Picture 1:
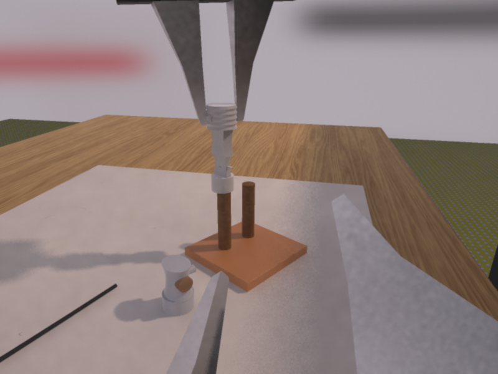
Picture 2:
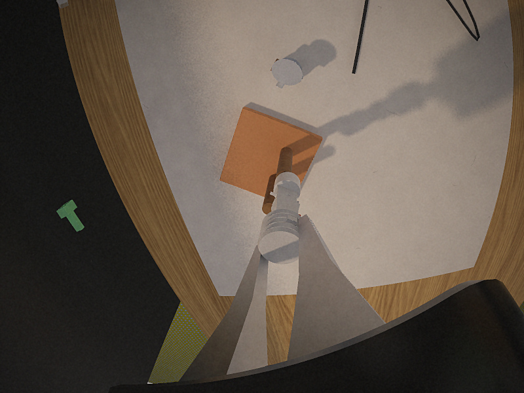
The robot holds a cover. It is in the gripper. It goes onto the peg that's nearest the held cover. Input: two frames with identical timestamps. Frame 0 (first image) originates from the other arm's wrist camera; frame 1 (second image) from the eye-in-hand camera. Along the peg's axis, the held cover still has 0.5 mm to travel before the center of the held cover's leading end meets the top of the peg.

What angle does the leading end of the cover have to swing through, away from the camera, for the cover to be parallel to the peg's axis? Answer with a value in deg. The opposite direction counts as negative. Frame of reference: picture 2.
0
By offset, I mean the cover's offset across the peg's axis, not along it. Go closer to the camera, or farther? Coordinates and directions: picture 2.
Closer.
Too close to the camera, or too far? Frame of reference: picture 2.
Too far.
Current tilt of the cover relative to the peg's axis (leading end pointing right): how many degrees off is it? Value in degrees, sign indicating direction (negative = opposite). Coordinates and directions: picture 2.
0
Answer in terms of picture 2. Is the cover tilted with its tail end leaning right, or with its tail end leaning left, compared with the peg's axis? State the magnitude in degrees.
0°
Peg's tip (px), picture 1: (223, 192)
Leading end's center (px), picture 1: (222, 189)
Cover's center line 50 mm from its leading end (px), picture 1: (221, 127)
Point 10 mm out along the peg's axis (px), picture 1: (223, 180)
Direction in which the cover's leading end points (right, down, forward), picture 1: [-0.01, 0.93, 0.36]
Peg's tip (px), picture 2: (283, 177)
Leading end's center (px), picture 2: (287, 183)
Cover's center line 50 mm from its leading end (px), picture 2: (283, 226)
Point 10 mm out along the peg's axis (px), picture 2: (282, 184)
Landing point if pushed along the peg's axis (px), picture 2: (287, 182)
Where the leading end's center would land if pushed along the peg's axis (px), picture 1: (222, 190)
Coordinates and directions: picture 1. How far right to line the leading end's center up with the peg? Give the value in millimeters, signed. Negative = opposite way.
1
